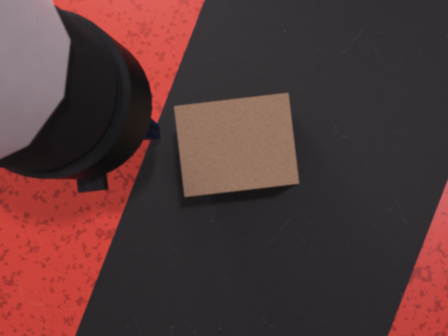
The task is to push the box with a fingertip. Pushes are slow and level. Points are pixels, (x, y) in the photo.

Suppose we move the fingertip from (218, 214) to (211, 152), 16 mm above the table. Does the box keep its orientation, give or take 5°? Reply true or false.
false
